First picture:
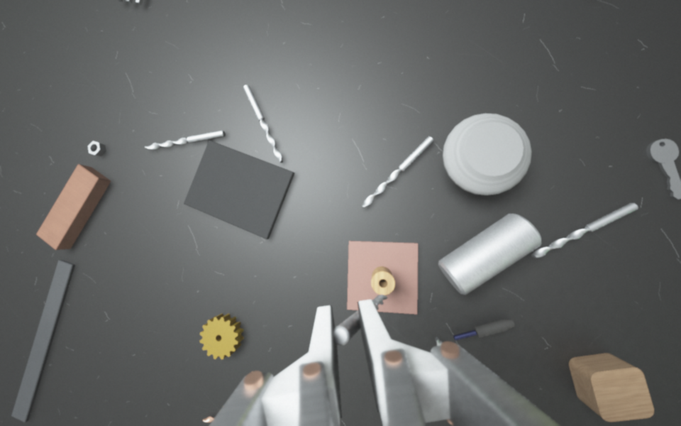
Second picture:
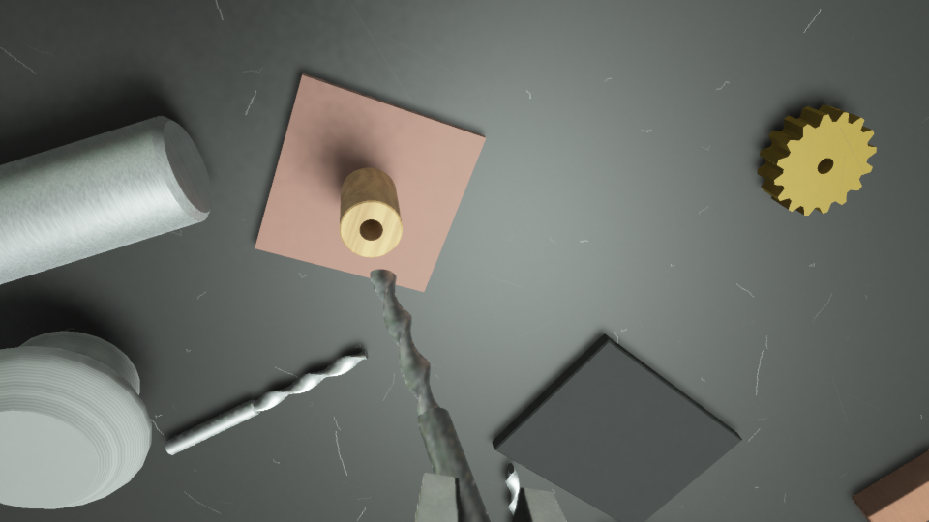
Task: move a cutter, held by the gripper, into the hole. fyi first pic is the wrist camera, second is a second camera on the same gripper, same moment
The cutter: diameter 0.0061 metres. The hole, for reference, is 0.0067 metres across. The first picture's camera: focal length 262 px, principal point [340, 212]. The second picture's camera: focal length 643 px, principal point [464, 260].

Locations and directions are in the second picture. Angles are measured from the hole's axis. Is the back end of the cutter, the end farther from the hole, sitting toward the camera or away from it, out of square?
Away from it
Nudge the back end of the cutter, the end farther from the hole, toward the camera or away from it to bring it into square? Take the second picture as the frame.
Toward the camera
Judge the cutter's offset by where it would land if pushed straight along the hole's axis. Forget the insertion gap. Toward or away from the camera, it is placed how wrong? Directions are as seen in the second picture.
Too much toward the camera
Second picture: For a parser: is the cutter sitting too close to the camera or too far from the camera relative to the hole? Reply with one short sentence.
It is too close to the camera.
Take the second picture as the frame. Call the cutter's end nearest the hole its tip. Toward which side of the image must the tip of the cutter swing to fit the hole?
Right
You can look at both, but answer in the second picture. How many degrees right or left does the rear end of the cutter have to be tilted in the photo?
9° left.
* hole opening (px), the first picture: [383, 283]
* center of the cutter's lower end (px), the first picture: [382, 297]
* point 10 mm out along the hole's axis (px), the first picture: [383, 286]
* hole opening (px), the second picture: [371, 230]
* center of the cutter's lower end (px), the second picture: [382, 273]
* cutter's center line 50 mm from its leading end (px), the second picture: [438, 434]
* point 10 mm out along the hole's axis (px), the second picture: [372, 245]
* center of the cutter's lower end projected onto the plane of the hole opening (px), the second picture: [377, 222]
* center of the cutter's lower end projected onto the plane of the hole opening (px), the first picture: [381, 287]
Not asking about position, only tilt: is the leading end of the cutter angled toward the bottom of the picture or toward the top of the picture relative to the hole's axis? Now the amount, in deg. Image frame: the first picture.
down, 5°
